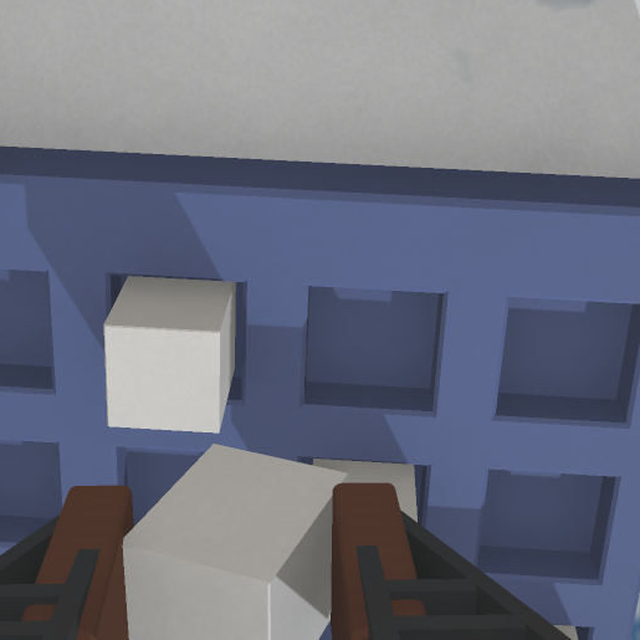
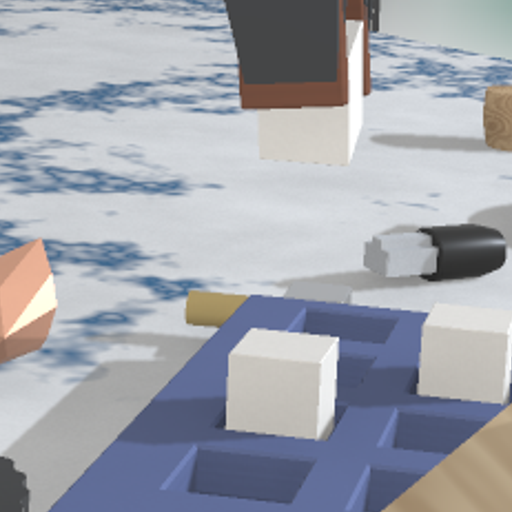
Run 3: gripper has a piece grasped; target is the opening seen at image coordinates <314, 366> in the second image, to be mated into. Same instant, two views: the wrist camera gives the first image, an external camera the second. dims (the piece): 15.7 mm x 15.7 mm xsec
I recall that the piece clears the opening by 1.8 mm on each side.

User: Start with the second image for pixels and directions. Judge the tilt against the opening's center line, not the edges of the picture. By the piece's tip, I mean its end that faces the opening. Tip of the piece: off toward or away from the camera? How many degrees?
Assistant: Away, 19°
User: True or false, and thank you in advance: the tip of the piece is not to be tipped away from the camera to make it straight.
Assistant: True
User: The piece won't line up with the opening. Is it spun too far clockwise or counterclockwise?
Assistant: It's spun 2° too far counterclockwise.
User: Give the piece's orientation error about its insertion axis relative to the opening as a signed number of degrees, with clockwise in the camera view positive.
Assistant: -2°
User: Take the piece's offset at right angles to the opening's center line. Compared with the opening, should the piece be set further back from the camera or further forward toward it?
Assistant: Further back
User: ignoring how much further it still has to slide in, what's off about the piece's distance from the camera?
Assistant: it's too close
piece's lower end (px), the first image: [280, 518]
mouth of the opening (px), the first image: [371, 351]
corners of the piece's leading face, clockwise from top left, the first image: [214, 442], [348, 472], [345, 594], [218, 560]
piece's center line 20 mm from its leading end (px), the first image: [196, 629]
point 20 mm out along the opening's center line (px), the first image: [371, 420]
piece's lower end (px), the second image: [311, 141]
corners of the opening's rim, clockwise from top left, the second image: [276, 346], [373, 356], [356, 387], [252, 375]
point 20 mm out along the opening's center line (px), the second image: [320, 263]
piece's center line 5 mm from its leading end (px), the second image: [311, 116]
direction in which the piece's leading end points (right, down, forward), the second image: [-0.03, 0.84, 0.54]
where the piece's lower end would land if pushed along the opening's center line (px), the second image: [298, 381]
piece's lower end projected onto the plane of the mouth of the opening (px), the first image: [302, 342]
